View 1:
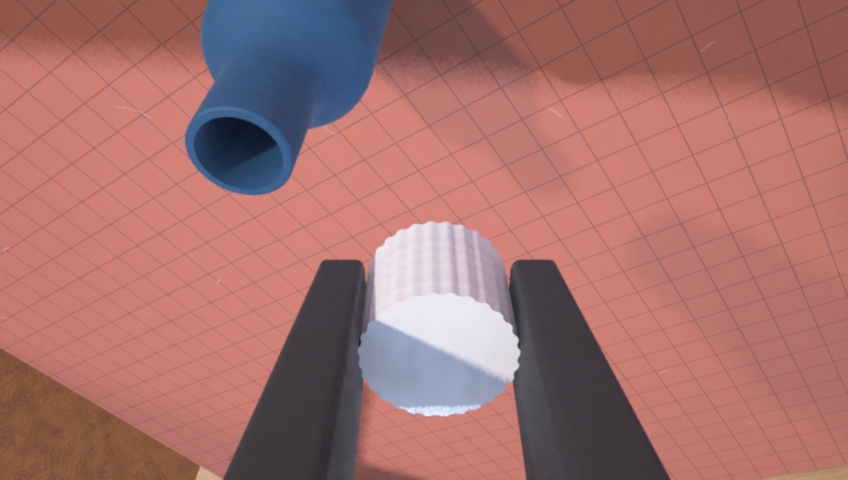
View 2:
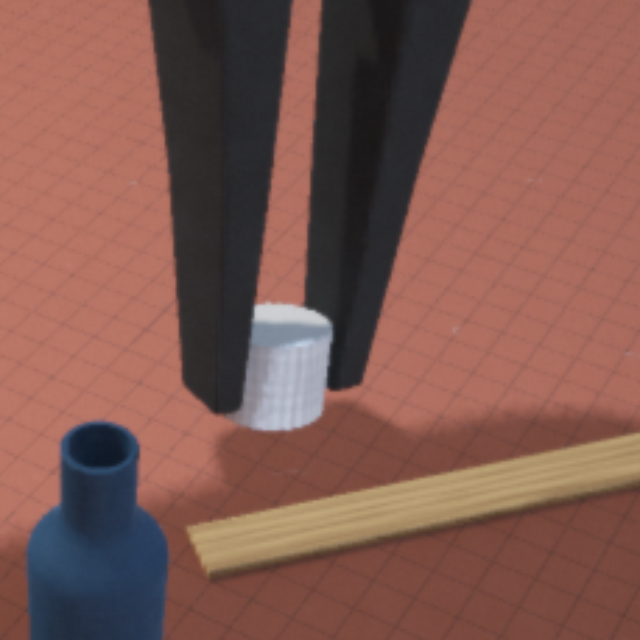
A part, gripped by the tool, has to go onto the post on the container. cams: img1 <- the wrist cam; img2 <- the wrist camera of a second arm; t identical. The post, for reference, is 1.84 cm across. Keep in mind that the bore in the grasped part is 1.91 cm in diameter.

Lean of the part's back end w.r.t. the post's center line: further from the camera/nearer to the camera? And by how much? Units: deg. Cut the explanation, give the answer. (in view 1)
13 degrees nearer

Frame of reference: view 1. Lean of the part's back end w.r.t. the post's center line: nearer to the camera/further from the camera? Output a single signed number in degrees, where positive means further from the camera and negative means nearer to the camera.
-13

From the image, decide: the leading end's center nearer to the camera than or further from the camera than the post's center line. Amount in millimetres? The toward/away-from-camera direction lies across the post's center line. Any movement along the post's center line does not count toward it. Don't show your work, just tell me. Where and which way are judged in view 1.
4.5 mm further

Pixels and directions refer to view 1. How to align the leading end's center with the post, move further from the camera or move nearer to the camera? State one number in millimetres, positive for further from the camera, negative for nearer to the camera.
-4.5

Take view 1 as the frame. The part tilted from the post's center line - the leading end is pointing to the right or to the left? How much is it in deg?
1 degree left

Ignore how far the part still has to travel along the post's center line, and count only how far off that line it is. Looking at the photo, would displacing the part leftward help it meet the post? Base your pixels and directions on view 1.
Yes
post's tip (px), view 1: [238, 154]
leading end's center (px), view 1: [436, 281]
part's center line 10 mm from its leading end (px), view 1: [437, 318]
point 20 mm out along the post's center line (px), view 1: [199, 237]
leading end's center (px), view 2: [269, 406]
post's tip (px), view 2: [99, 446]
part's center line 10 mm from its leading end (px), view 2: [273, 364]
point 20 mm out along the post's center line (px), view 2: [100, 377]
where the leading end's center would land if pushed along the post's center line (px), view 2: [263, 447]
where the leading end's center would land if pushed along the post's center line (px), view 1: [441, 231]

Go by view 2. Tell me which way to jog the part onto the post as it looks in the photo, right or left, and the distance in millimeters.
Left, 37.2 millimeters

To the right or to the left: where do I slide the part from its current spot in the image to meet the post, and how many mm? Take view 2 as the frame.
To the left, 37.2 mm
